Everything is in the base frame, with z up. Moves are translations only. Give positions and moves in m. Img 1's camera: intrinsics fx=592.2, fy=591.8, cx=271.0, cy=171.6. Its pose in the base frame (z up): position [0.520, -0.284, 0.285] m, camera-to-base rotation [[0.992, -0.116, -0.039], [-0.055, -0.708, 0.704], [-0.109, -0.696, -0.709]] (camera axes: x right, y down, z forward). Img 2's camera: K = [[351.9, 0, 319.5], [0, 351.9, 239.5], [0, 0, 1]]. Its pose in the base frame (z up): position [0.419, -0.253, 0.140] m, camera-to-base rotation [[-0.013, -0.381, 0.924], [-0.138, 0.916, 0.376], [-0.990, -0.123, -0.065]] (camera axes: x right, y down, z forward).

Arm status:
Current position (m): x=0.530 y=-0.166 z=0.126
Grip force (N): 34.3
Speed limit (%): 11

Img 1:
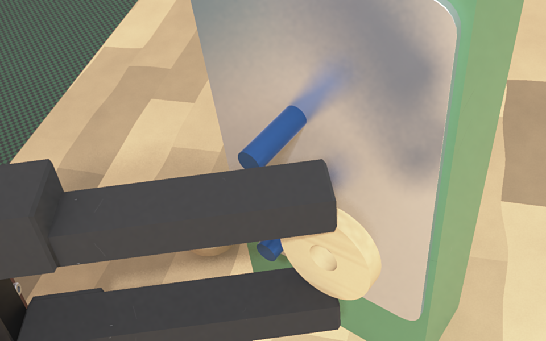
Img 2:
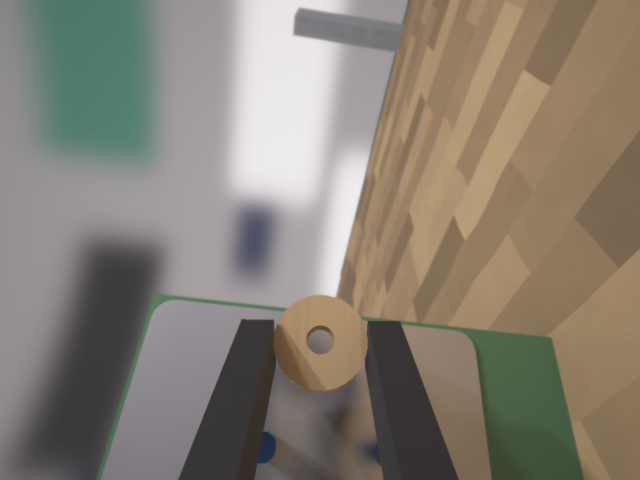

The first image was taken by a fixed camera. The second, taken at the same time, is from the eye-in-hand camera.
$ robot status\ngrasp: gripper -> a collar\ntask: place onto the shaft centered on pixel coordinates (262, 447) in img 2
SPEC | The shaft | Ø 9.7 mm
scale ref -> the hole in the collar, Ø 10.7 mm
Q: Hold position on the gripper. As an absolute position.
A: x=0.530 y=-0.166 z=0.126

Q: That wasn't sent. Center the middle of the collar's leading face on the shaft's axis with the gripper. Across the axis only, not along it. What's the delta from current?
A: x=-0.028 y=0.023 z=0.017
